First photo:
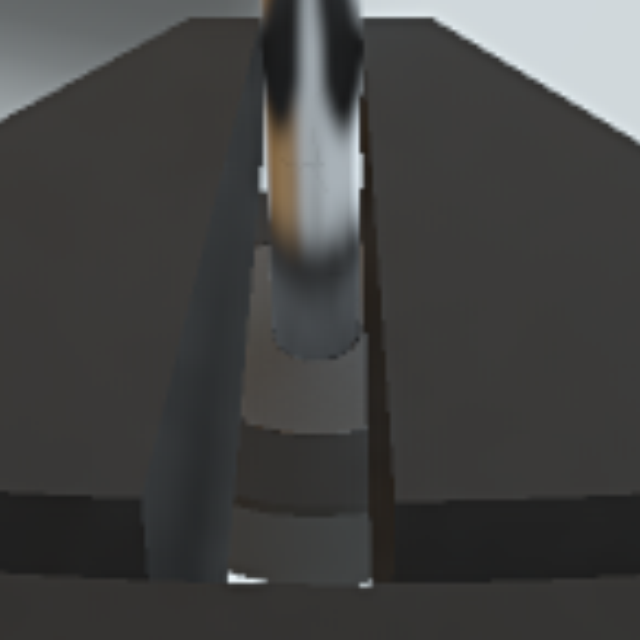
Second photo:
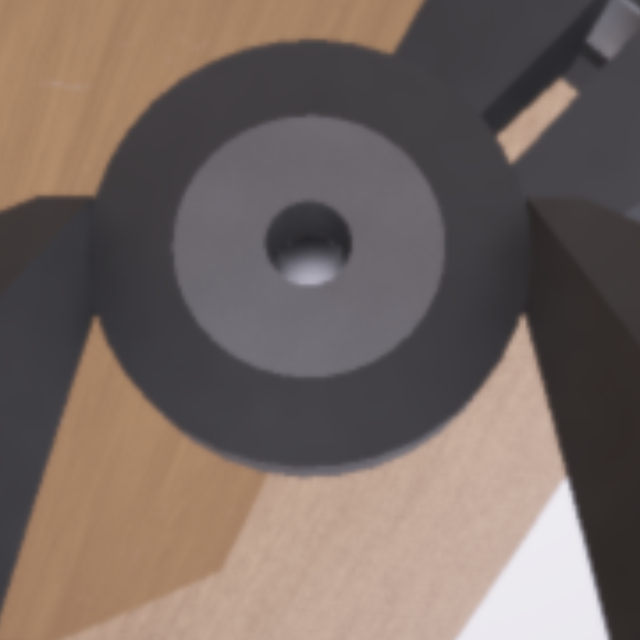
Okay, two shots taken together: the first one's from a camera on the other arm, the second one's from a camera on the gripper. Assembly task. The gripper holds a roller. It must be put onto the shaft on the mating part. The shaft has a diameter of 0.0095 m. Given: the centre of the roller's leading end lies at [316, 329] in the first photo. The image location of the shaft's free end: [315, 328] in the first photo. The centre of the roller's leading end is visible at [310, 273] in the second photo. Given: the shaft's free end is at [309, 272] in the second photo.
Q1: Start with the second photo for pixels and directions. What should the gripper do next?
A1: It's lined up and straight, so slide it straight on.
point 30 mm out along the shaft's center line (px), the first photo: [317, 487]
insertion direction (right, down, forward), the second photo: [-0.01, 0.38, 0.93]
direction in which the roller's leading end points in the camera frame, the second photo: [-0.01, 0.38, 0.93]
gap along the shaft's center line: 0.2 mm
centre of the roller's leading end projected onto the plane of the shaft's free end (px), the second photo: [310, 273]
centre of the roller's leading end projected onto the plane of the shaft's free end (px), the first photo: [316, 328]
